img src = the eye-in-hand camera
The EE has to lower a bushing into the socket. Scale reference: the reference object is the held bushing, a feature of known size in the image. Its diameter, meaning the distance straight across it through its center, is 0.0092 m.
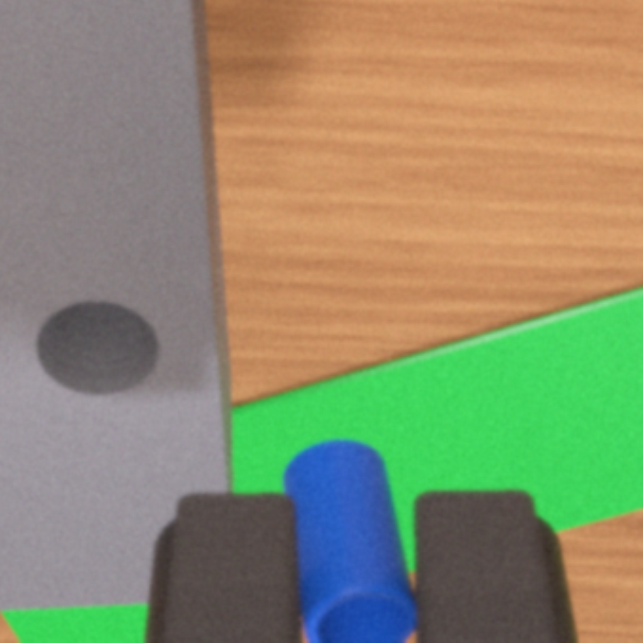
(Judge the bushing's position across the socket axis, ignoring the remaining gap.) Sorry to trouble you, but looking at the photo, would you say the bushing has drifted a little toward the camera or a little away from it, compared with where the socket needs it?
away

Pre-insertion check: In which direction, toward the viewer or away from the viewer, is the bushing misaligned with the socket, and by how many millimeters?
Away from the viewer, 4.1 mm

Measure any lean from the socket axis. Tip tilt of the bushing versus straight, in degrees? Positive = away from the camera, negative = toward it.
-4°

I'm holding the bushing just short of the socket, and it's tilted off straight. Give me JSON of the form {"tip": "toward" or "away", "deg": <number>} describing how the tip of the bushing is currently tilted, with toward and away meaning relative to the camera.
{"tip": "toward", "deg": 4}

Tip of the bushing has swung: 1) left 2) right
1

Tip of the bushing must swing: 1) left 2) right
2

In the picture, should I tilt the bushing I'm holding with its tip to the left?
No

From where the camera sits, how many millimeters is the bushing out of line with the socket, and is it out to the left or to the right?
21.3 mm, to the right
